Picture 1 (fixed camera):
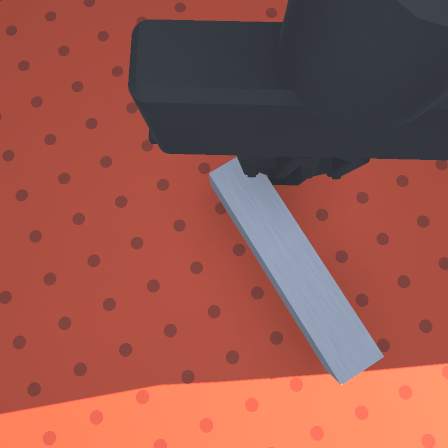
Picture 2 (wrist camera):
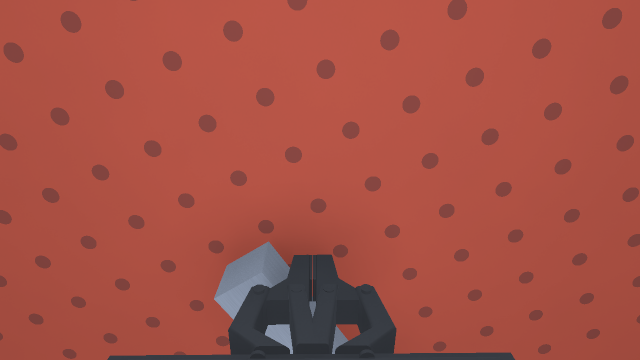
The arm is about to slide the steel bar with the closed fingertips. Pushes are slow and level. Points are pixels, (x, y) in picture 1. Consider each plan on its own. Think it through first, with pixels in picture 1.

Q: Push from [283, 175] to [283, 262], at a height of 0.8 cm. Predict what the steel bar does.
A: Center of mass: [287, 261]
Looking along the push, its line passes 0.2 cm right of the center of mass.
The fingertip meets that side 57° from head-on, so it slides along it, and the force ends up right of the center of mass.
That turns it counterclockwise.
Answer: It slides, and turns counterclockwise by about 25° (seen from above).

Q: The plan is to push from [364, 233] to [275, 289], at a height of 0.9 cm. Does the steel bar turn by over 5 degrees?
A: Center of mass: [287, 261]
Looking along the push, its line passes 1.0 cm left of the center of mass.
Pushing on the left turns it clockwise.
Answer: Yes

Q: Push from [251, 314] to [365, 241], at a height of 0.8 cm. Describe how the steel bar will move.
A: Center of mass: [287, 261]
Looking along the push, its line passes 1.4 cm right of the center of mass.
Pushing on the right turns it counterclockwise.
Answer: It slides, and turns counterclockwise by about 55° (seen from above).

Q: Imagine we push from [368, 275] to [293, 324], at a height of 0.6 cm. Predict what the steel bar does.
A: Center of mass: [287, 261]
Looking along the push, its line passes 3.2 cm left of the center of mass.
Pushing on the left turns it clockwise.
Answer: It slides, and turns clockwise by about 35° (seen from above).

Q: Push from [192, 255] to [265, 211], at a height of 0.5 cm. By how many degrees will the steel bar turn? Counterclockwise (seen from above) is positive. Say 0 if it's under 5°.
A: Center of mass: [287, 261]
Looking along the push, its line passes 3.2 cm left of the center of mass.
Pushing on the left turns it clockwise.
Answer: -27
